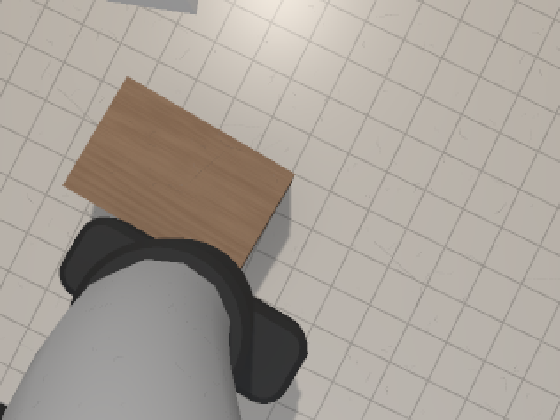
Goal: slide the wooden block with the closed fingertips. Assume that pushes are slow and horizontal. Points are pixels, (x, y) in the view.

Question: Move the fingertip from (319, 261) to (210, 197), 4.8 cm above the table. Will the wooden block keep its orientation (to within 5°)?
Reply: Yes
